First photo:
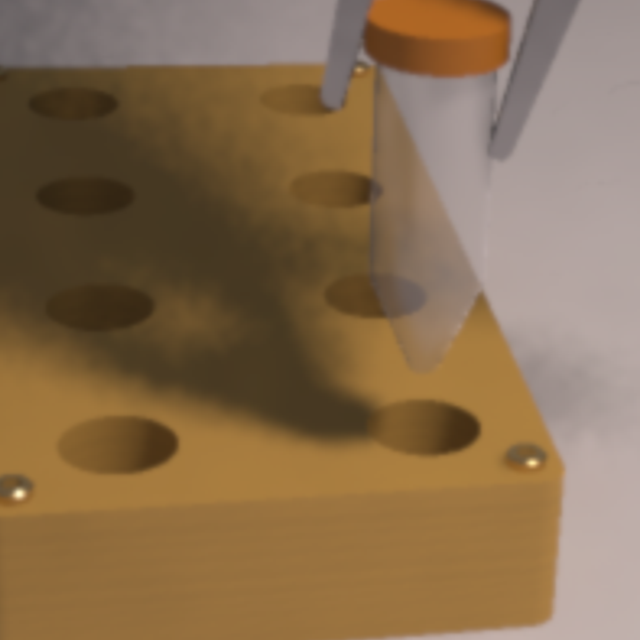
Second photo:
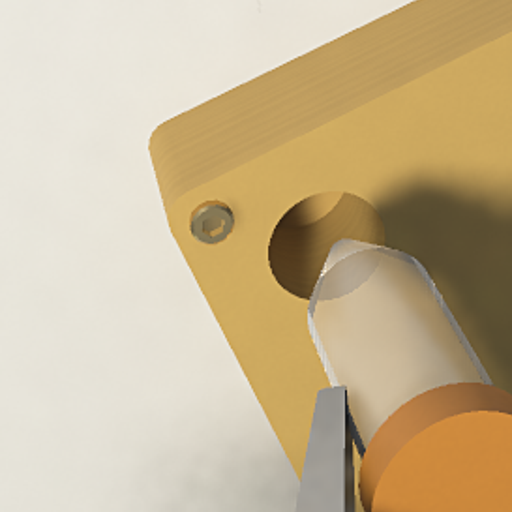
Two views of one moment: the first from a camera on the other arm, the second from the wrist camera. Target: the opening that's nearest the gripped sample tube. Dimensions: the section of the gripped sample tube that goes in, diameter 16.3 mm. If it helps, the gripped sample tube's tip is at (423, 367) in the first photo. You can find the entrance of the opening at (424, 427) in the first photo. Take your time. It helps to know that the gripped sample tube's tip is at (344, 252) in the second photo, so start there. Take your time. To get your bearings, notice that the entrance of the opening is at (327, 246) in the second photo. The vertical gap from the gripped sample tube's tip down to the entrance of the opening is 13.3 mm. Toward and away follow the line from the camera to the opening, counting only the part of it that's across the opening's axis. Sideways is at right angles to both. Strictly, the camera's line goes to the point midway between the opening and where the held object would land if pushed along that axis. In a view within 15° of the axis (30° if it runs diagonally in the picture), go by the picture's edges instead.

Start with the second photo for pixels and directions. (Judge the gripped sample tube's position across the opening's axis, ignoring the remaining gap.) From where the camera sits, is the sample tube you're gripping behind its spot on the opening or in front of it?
In front
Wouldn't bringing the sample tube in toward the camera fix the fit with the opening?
No
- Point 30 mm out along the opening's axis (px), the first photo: (432, 243)
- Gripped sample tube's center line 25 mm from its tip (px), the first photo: (430, 207)
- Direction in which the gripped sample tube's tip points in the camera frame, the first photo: [-0.09, 0.87, 0.48]
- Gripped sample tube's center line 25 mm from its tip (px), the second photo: (393, 351)
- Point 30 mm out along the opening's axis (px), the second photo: (380, 358)
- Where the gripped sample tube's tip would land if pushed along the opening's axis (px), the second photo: (323, 209)
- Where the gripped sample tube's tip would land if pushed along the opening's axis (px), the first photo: (419, 446)
